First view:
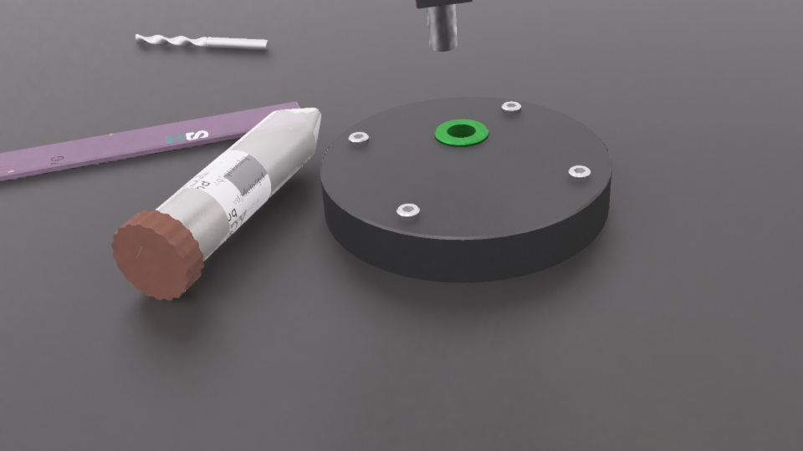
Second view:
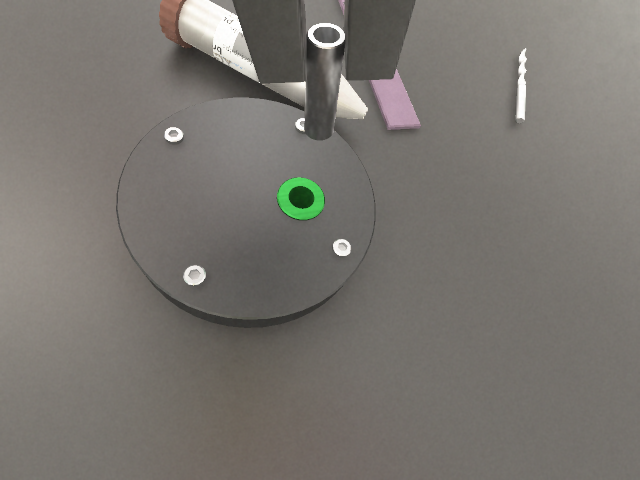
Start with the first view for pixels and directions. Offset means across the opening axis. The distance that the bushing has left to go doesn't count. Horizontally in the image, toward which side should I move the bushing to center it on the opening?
The right.

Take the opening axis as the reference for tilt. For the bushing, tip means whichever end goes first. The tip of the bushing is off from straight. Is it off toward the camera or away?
away
